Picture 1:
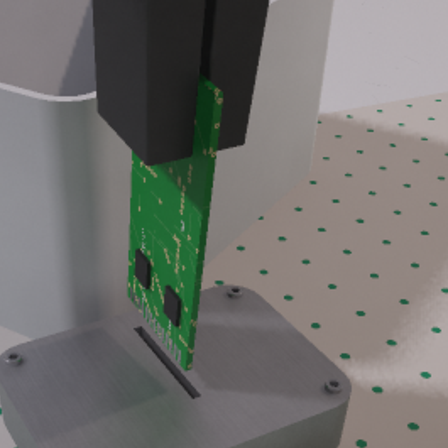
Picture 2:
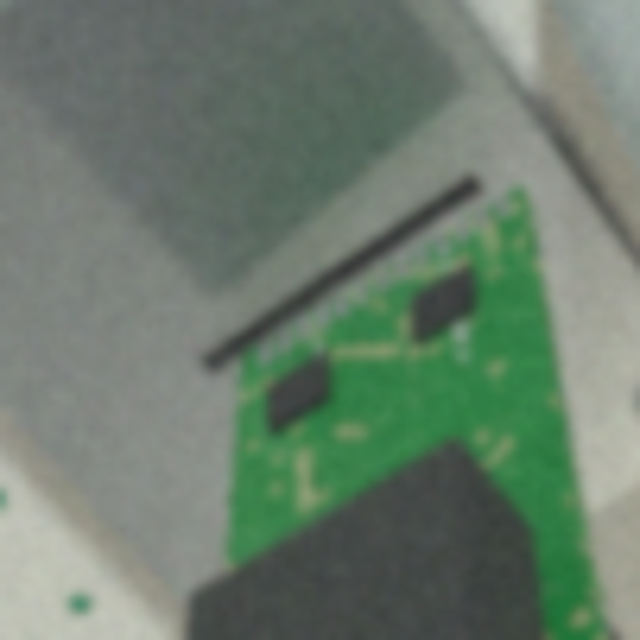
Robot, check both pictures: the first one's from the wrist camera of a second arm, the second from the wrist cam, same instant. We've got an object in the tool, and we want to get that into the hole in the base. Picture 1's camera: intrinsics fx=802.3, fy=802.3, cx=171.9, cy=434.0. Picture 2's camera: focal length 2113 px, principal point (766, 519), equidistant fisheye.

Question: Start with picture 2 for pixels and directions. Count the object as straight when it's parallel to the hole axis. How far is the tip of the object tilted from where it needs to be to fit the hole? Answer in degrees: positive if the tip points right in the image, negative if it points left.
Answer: +4.6°
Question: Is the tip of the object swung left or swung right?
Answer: It's swung right.
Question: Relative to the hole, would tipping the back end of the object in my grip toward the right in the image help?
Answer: Yes
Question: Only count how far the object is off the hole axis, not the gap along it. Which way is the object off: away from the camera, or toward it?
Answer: toward
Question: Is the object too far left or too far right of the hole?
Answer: right
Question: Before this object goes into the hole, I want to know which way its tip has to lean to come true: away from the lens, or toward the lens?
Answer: Away from the lens
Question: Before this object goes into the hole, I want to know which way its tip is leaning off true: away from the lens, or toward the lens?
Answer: Toward the lens
